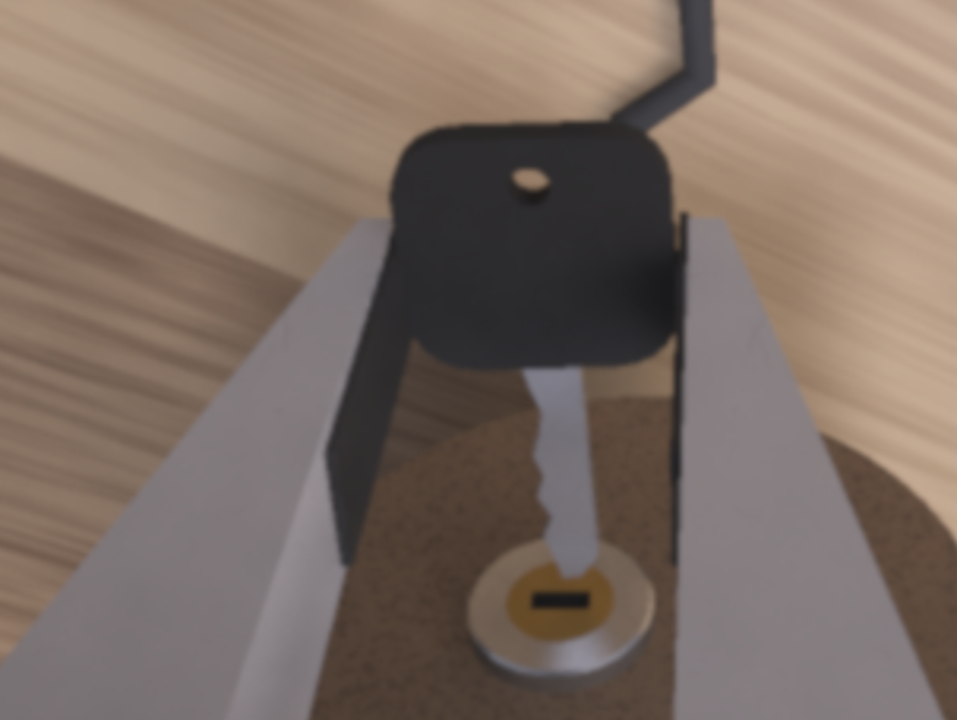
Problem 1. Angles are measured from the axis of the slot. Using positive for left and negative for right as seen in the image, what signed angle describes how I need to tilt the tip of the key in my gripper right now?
2°

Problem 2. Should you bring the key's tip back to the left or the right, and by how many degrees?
The left, 2°

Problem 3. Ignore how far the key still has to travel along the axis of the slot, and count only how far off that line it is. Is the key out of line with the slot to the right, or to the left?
right
